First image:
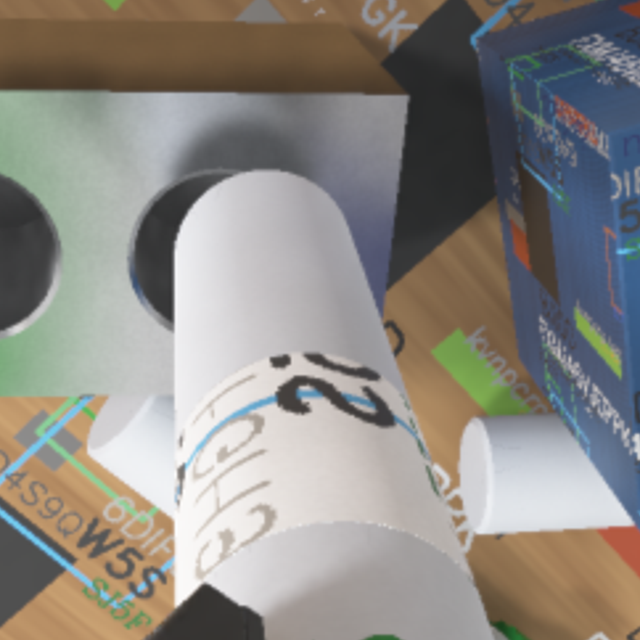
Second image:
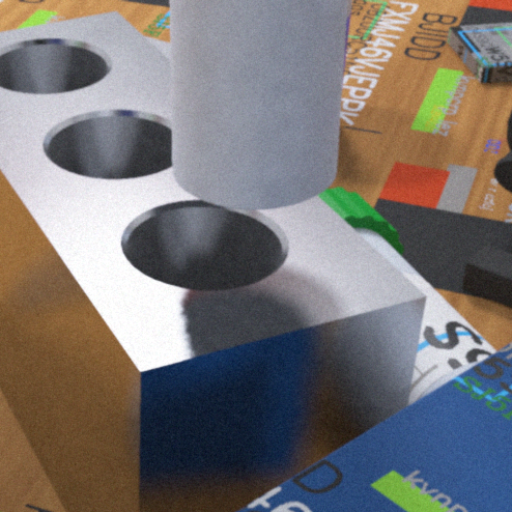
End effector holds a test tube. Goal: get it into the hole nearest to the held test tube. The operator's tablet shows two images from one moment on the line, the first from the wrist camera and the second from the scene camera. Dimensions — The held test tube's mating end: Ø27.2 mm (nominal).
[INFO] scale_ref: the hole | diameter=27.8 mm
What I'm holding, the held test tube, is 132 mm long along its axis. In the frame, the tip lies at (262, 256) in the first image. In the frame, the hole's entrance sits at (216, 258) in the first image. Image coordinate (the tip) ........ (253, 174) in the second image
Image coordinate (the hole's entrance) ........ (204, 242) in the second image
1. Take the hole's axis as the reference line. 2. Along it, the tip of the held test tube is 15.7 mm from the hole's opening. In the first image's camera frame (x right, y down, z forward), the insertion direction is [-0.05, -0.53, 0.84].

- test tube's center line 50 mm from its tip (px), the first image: (288, 403)
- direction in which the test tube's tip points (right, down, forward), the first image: [0.00, -0.55, 0.83]
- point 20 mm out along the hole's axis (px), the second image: (208, 143)
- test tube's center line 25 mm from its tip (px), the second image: (256, 33)
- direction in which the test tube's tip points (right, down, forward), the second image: [0.08, 0.83, 0.55]
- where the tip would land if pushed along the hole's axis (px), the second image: (247, 251)
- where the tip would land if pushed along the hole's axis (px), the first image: (252, 224)
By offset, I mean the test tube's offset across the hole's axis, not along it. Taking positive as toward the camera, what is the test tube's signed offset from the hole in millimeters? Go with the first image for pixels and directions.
+4 mm
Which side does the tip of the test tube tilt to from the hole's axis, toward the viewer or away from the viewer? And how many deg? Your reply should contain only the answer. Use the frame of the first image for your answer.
0°
